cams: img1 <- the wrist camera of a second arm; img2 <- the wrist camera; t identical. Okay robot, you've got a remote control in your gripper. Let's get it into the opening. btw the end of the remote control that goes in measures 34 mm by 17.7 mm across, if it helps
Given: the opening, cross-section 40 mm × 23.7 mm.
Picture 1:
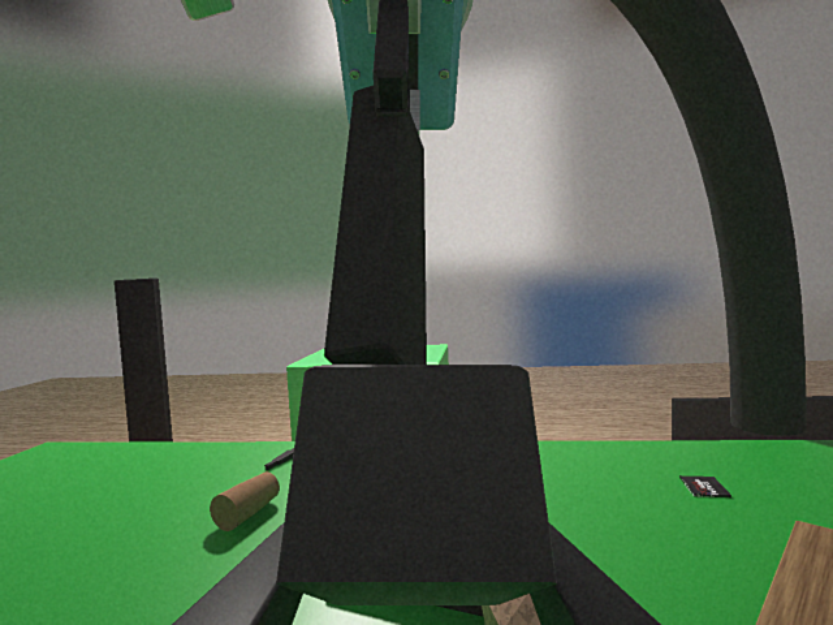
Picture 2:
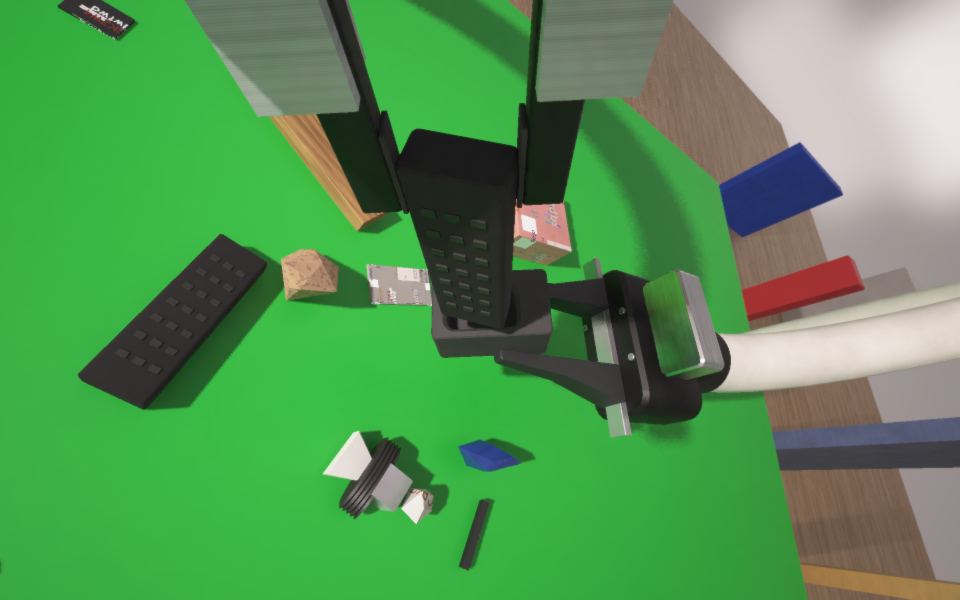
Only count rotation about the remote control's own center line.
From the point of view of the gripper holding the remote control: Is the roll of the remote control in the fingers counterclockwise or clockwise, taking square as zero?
clockwise
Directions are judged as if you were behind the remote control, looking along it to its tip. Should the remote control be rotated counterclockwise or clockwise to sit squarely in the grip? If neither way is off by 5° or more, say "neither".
counterclockwise
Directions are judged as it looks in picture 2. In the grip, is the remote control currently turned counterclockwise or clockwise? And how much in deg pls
clockwise, 18°
